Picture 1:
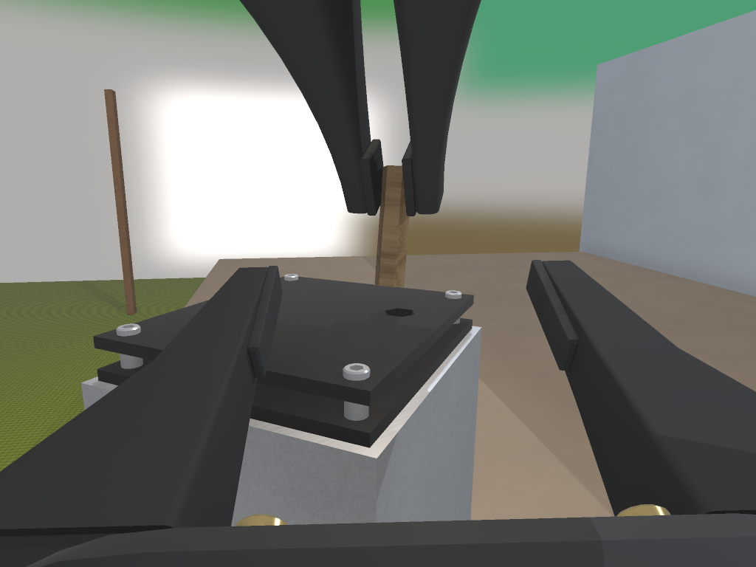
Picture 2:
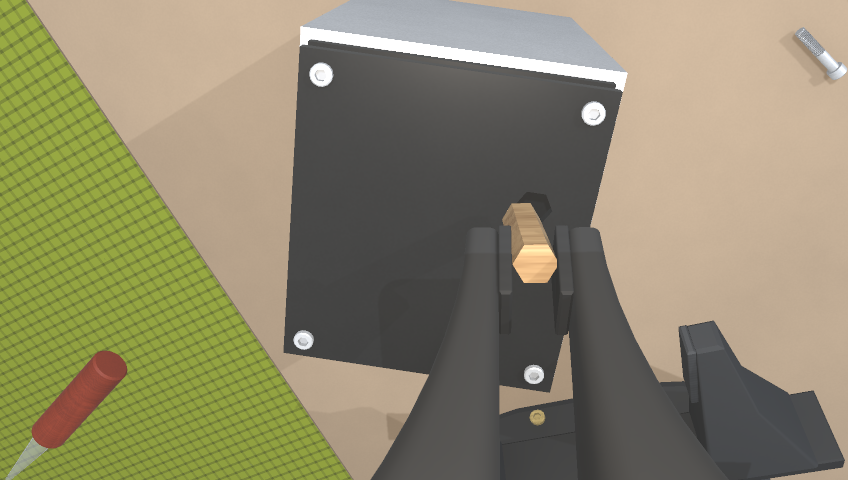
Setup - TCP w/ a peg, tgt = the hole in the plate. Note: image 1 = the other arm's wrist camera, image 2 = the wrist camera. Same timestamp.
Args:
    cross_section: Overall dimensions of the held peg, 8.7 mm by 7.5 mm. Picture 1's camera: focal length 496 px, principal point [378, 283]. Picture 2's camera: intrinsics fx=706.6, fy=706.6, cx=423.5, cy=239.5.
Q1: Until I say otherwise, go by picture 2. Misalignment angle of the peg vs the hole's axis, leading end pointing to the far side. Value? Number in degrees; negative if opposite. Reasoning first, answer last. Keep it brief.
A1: If it were straight, the peg would be seen about 22° from end-on
It's seen about 15° from end-on
Its back end leans 22 - 15 = 7° to the near side, so its leading end points to the far side
=> 7
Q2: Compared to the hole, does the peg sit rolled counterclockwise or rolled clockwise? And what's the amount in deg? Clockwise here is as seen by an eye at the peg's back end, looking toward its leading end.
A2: Counterclockwise, 9 degrees
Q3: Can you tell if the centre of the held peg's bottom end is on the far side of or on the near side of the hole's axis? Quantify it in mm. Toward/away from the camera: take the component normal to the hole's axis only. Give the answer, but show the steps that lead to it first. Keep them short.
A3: Picture 2: leading end at [520, 219], hole at [533, 208]
Picture 1: leading end at [389, 285], hole at [399, 312]
Let g be the gap along the axis, d the offset away from picture 2's camera, and s the offset to the right in picture 2
s ≈ -3.2 mm
In picture 2 it looks 1.8 mm out along the axis: 0.37 g + 0.93 d + 0.02 s = 1.8
In picture 1 it looks 7.7 mm out along the axis: 0.96 g - 0.27 d - 0.01 s = 7.7
Solving: g = 7.7 mm, d = -1.1 mm
=> Near side, 1.1 mm
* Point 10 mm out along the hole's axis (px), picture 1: [400, 278]
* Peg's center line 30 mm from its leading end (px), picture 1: [397, 179]
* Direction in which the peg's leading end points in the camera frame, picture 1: [-0.07, 0.99, 0.10]
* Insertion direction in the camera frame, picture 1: [-0.01, 0.98, 0.21]
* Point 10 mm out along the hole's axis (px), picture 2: [536, 224]
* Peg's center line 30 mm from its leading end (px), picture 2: [533, 258]
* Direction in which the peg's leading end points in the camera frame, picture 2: [0.05, -0.28, 0.96]
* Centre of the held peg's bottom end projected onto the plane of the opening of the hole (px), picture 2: [519, 207]
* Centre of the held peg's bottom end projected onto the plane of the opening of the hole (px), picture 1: [388, 311]
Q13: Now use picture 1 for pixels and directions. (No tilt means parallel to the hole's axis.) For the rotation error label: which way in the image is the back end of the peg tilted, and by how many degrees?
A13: Right, 3°
